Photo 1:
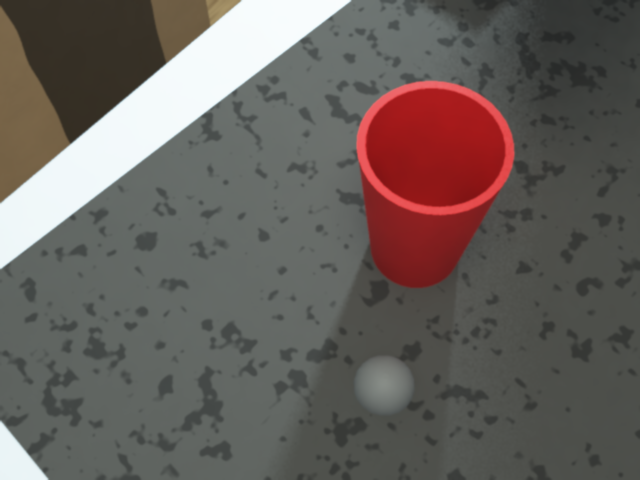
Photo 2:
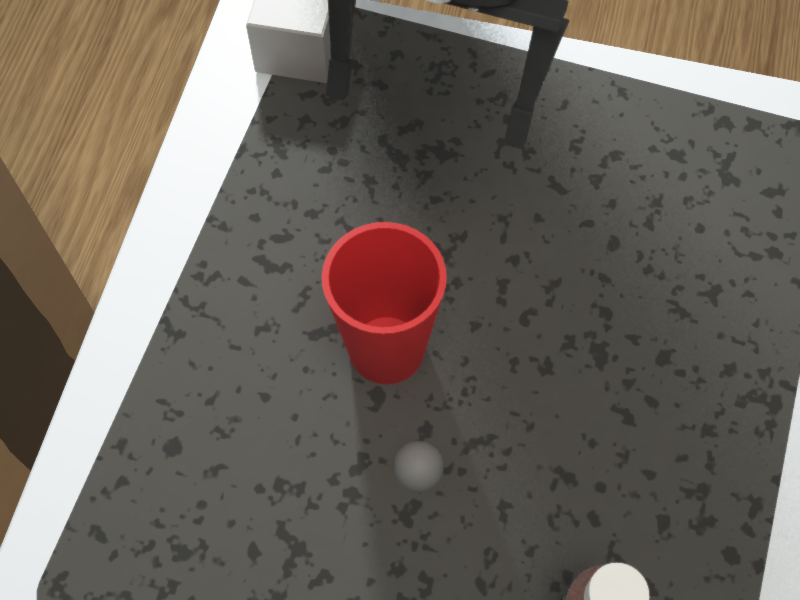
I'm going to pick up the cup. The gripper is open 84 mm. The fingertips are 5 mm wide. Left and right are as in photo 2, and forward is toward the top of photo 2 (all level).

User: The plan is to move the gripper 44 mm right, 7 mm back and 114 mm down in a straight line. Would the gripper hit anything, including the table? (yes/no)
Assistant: no
